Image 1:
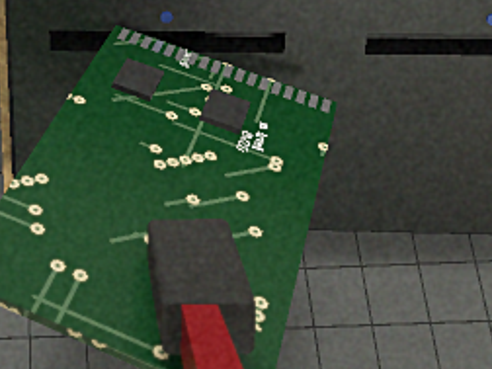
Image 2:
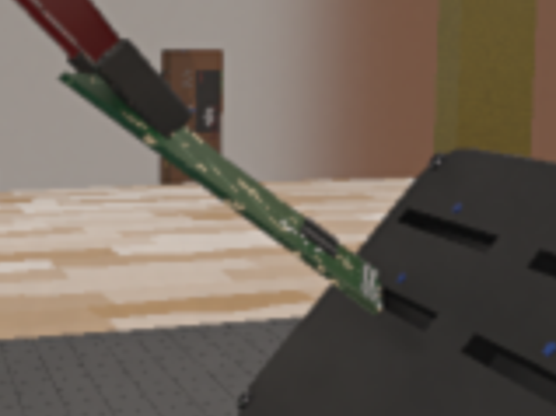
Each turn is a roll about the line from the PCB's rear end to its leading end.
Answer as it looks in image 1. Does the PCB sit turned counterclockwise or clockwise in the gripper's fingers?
clockwise

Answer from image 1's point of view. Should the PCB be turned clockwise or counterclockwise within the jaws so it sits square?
counterclockwise

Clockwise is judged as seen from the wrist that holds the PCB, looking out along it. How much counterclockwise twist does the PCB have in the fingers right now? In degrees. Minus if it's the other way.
-11.1
